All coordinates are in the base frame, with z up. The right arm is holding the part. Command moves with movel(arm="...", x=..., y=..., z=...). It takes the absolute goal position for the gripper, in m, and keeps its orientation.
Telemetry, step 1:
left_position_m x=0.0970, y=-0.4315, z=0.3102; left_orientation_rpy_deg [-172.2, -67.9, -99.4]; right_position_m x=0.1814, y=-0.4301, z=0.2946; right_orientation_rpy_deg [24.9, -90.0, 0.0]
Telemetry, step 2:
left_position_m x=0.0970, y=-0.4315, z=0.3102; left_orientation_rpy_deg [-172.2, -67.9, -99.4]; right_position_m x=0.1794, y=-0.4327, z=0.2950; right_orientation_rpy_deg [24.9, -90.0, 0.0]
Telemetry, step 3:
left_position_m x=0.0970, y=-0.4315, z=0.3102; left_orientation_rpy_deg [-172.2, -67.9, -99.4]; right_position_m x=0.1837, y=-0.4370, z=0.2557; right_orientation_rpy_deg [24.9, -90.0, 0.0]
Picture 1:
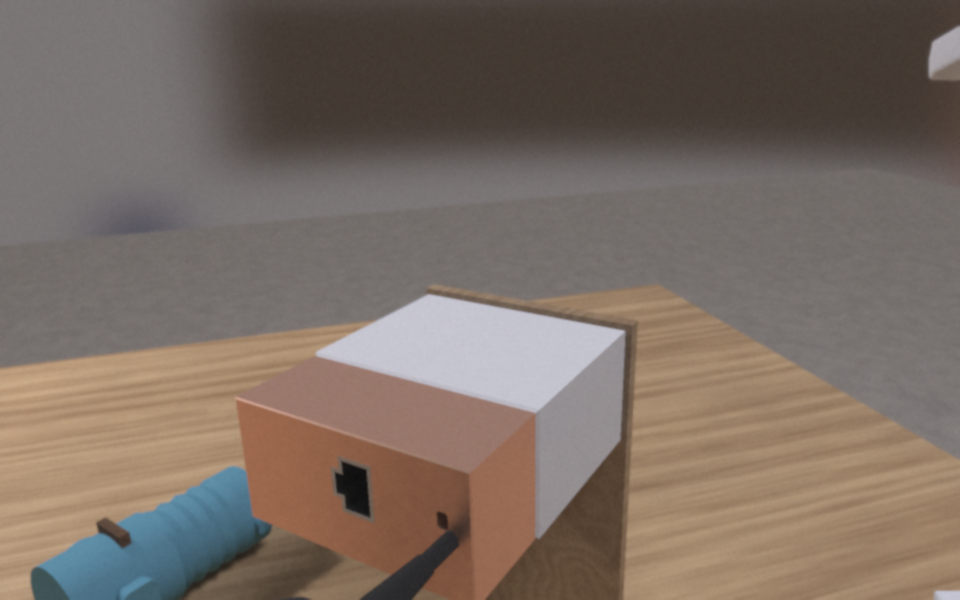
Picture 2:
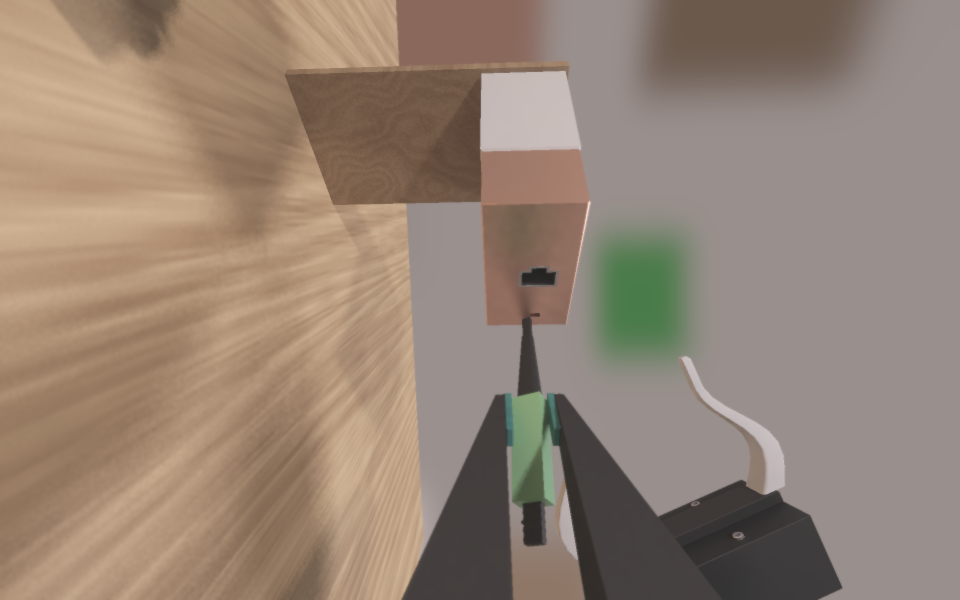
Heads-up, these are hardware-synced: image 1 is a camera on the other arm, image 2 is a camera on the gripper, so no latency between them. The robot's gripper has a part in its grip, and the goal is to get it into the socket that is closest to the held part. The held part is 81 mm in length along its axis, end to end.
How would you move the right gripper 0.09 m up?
movel(arm="right", x=0.1837, y=-0.4370, z=0.3457)
